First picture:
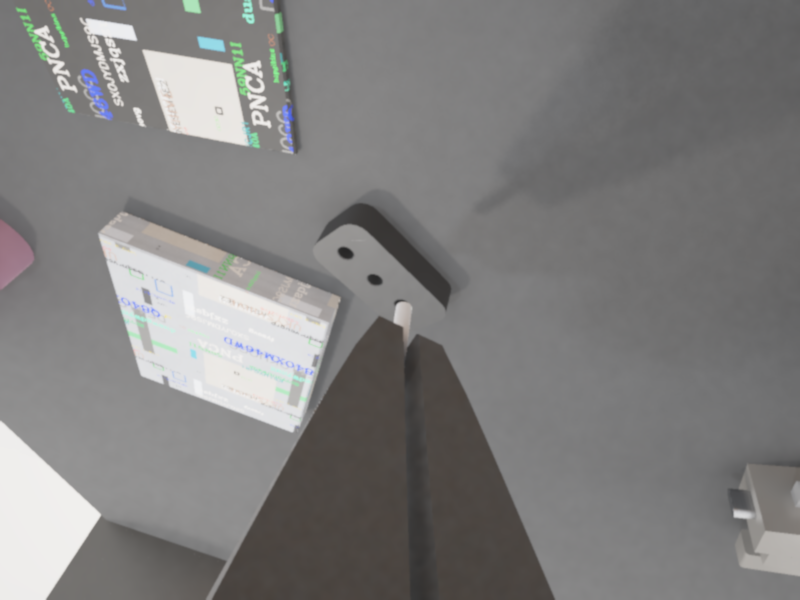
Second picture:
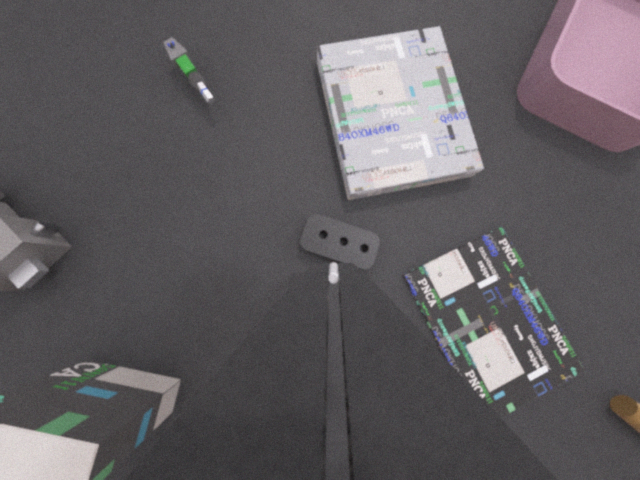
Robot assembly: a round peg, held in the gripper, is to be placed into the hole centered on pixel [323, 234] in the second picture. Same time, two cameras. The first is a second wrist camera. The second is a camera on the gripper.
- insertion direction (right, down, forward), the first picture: [0.24, -0.71, 0.66]
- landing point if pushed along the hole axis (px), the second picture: (331, 267)
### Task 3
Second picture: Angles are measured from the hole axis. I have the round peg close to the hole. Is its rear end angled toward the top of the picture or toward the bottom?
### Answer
Bottom
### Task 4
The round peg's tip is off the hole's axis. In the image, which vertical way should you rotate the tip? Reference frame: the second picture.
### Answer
Down
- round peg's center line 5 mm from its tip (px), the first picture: (402, 319)
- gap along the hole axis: 18.0 mm
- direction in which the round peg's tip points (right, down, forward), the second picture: [0.04, -0.03, 1.00]
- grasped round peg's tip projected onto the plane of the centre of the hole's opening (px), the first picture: (418, 264)
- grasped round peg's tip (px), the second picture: (333, 266)
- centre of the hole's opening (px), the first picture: (401, 305)
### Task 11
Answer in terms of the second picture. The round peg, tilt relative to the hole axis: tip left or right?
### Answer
right
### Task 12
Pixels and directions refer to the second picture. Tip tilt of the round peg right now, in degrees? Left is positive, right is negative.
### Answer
-3.7°
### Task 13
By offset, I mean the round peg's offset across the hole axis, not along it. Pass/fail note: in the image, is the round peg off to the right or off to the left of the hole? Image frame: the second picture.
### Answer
Off to the right
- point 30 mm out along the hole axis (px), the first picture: (377, 378)
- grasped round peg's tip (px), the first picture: (404, 307)
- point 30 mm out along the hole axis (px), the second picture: (324, 225)
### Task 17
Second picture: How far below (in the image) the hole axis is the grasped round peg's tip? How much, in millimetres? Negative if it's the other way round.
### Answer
20.0
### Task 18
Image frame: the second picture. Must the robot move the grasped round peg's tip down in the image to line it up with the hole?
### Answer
no
